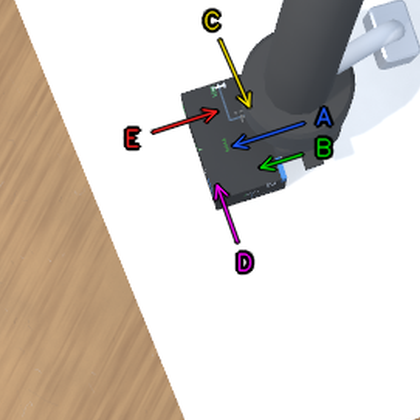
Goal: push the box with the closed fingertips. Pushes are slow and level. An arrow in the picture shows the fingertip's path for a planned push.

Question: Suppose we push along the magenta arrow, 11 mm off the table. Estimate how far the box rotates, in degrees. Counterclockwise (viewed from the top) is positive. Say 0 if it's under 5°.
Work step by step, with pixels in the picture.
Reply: The push goes from (237, 241) to (217, 185).
In the picture, it goes mostly up.
The center of mass is at (233, 142).
The push's line passes left of the center of mass.
Pushing up, left of the center of mass, turns it clockwise.
Answer: -8
